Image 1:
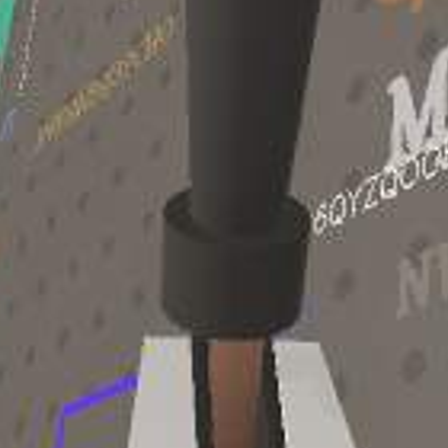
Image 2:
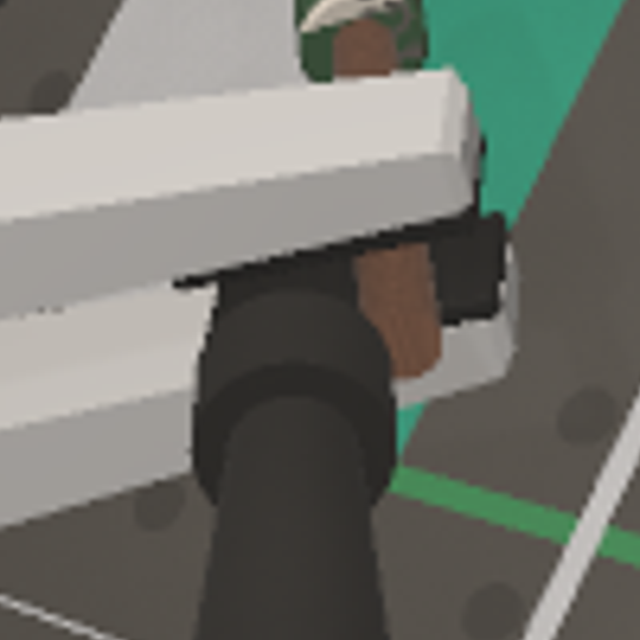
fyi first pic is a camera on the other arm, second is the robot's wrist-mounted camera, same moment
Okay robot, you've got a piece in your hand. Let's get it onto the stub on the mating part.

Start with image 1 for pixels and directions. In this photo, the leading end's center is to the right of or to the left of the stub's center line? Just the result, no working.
left
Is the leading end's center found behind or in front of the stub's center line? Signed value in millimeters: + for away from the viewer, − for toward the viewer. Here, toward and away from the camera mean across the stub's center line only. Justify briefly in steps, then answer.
Image 1: leading end at (230, 305), stub at (241, 297)
Image 2: leading end at (294, 376), stub at (403, 346)
Let g be the gap along the axis, d the offset away from image 1's camera, and s the offset to the right in image 1
s ≈ -1.0 mm
In image 1 it looks -0.8 mm out along the axis: 0.89 g + 0.47 d = -0.8
In image 2 it looks -7.7 mm across the axis (right is positive): 1.0 d + 0.03 s = -7.7
Solving: g = 3.2 mm, d = -7.7 mm
So: -7.7
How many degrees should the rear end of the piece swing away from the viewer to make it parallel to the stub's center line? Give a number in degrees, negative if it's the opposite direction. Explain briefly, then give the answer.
Leading end at (230, 305)
20 mm back along its center line: (244, 110)
If it were straight, that would be at (247, 107)
The difference has a component of 3.0 px toward the viewer
At about 3.81 px/mm, that's 3.0 / 3.81 = 0.8 mm
Its rear end leans asin(0.8 / 20) = 2° that way, so its leading end points away from the viewer
So: +2
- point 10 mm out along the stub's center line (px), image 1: (249, 208)
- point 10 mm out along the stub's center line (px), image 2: (414, 422)
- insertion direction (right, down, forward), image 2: [0.00, -0.60, 0.80]
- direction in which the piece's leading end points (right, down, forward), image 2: [0.04, -0.59, 0.80]
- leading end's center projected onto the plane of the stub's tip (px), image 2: (293, 353)
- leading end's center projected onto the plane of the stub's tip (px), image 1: (228, 333)
